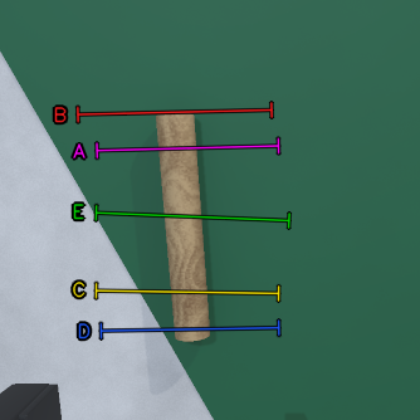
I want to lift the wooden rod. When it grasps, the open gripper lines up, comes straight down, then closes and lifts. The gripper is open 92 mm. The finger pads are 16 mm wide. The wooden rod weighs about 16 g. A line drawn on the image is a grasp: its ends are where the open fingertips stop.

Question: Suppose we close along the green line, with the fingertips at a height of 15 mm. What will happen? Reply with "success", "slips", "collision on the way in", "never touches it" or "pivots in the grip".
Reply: slips
